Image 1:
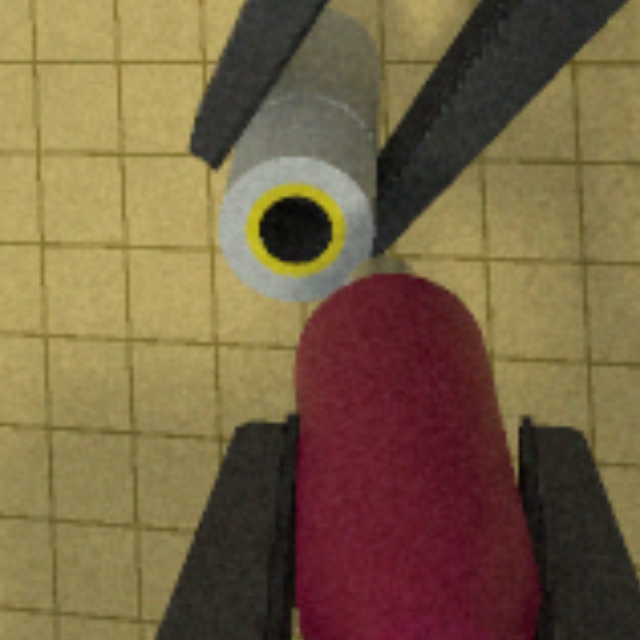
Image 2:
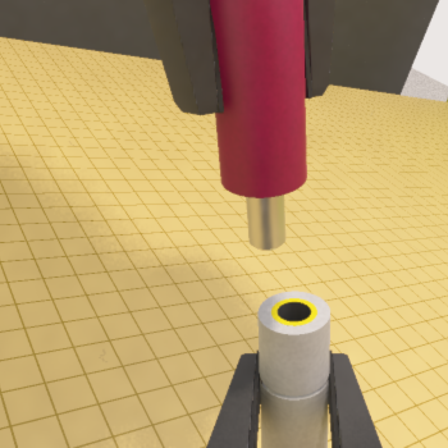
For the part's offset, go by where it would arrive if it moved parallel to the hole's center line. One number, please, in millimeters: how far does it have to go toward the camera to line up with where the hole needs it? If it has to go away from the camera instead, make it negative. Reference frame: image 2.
-6.8 mm

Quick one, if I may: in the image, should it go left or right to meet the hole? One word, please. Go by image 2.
right

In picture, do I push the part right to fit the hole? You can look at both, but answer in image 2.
Yes

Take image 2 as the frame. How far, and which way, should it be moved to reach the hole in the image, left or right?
4.1 mm right

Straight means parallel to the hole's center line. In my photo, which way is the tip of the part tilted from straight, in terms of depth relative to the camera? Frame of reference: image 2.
Away from the camera

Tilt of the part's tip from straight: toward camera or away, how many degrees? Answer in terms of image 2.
Away, 5°

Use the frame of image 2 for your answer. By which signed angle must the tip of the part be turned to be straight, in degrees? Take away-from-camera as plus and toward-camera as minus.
-5°

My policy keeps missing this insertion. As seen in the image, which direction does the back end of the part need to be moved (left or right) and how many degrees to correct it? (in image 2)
Right, 2 degrees
